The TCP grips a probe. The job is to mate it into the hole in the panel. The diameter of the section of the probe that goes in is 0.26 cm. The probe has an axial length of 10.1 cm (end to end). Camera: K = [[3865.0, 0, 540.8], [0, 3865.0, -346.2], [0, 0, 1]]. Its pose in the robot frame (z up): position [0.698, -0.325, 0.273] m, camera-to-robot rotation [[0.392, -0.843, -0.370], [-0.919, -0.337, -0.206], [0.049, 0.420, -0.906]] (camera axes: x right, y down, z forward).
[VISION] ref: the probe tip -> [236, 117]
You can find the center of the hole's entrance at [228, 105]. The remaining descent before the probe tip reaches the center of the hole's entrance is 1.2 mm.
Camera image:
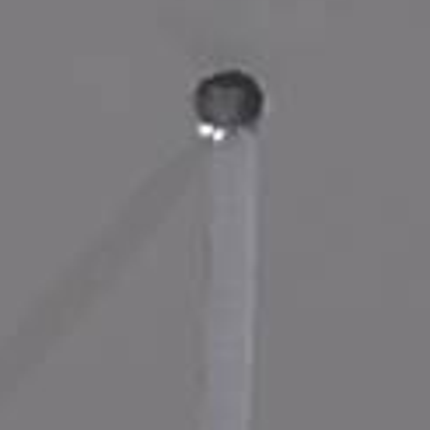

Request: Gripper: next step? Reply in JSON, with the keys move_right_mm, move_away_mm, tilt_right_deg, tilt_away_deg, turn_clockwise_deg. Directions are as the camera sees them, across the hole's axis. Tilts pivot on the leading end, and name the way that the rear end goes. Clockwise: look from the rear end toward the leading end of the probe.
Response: {"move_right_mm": -0.6, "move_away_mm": -0.1, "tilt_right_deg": 0, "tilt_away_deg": 0, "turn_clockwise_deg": 0}
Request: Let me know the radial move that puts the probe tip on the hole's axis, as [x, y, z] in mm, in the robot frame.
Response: [-0.1, 0.5, 0.0]
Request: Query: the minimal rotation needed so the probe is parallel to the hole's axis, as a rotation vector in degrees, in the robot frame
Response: [0, 0, 0]
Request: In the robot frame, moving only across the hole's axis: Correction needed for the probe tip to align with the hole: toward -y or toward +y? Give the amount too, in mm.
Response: 0.5 mm +y
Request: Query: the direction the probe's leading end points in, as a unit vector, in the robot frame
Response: [0.01, 0.00, -1.00]
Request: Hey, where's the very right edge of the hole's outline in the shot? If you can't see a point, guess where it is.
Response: [263, 106]
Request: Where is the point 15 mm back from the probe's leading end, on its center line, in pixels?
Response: [230, 260]
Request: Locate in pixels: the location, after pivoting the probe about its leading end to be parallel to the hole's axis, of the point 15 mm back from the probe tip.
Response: [230, 259]
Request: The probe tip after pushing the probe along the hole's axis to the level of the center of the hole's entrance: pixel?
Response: [237, 106]
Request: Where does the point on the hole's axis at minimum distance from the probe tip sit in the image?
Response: [227, 116]
